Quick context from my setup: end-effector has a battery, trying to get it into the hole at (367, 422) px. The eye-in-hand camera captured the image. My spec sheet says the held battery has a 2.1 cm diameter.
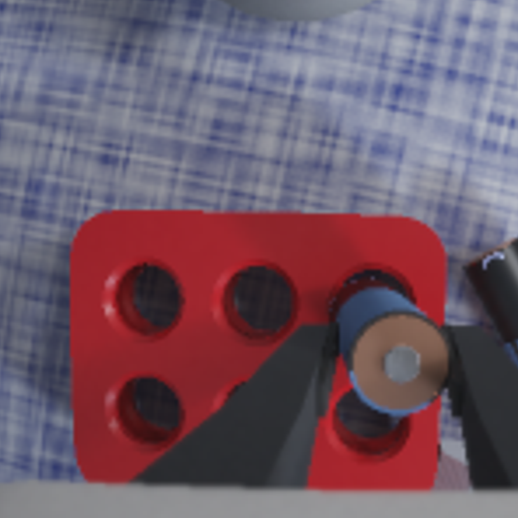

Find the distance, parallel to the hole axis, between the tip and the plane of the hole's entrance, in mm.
Can't tell exactly from nearly end-on: probably 0 to 14 mm. A side view would settle it.

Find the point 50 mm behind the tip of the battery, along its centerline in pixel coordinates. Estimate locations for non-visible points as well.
(388, 345)

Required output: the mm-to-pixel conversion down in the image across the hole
3.3

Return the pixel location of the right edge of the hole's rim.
(404, 422)

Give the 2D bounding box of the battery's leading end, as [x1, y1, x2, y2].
[329, 278, 403, 351]

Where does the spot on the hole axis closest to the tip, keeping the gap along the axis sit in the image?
(367, 425)

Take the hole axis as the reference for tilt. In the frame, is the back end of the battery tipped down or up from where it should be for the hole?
down

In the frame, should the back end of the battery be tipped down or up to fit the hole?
up

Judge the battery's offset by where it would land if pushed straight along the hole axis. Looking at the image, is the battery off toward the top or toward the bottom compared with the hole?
It's off toward the top of the image.

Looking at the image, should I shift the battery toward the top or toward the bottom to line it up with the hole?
Shift it toward the bottom of the image.

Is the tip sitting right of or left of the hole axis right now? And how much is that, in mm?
0 mm

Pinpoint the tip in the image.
(366, 315)

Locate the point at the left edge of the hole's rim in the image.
(331, 422)

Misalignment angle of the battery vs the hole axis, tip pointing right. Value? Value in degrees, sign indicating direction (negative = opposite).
-7.3

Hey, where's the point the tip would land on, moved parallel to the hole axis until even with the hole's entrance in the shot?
(366, 314)
